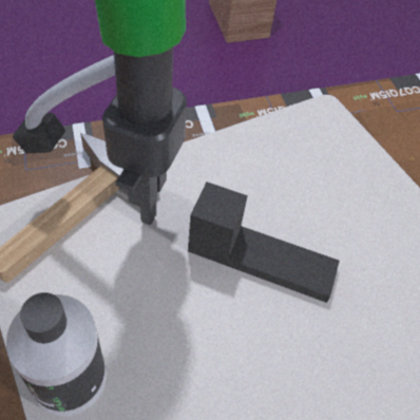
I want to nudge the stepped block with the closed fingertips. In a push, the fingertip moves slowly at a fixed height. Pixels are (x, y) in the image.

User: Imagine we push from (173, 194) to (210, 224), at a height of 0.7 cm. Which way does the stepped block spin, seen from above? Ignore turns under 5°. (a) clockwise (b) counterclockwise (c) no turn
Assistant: c
